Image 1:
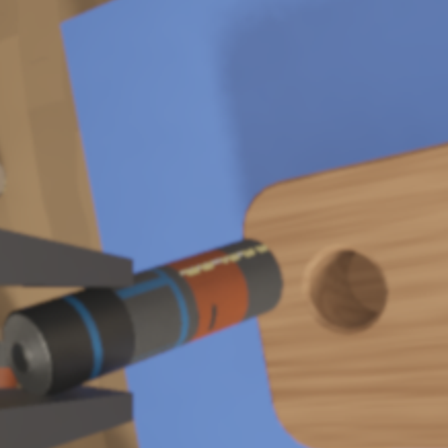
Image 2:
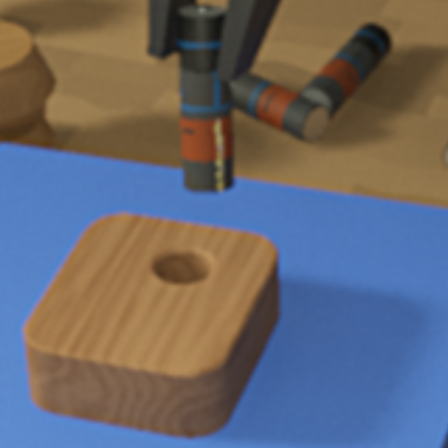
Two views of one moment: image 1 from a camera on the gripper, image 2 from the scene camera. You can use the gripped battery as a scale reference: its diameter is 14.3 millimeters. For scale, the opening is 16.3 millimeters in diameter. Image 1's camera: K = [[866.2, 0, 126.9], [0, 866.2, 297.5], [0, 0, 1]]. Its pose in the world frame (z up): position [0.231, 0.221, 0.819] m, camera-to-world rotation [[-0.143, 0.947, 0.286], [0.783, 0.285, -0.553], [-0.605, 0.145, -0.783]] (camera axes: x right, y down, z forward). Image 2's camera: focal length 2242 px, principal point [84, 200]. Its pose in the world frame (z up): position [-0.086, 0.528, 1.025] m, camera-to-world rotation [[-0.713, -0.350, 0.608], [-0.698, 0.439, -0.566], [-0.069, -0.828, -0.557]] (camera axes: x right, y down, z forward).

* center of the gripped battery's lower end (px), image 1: [255, 275]
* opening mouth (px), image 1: [343, 289]
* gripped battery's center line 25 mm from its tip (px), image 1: [152, 311]
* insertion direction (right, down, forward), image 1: [0.61, -0.14, 0.78]
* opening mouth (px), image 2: [183, 265]
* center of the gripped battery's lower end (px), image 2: [208, 186]
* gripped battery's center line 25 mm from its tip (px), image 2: [206, 99]
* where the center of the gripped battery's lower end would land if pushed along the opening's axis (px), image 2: [212, 258]
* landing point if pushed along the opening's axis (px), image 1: [313, 261]

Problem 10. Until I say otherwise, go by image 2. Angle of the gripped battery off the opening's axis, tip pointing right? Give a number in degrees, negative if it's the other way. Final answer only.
-1

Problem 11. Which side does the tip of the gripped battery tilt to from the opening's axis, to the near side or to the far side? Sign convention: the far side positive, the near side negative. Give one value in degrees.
-17

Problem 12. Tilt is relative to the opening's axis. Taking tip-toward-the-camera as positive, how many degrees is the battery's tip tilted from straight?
17 degrees

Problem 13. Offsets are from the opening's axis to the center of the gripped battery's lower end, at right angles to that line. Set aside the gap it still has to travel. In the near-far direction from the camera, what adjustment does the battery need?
Move it nearer the camera.

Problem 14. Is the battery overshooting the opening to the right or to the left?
right

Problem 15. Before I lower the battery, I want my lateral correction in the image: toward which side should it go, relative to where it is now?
The left.

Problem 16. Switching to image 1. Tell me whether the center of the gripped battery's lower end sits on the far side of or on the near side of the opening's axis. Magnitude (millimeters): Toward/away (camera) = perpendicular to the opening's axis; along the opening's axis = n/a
far side, 4.6 mm

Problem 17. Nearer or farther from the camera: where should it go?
nearer
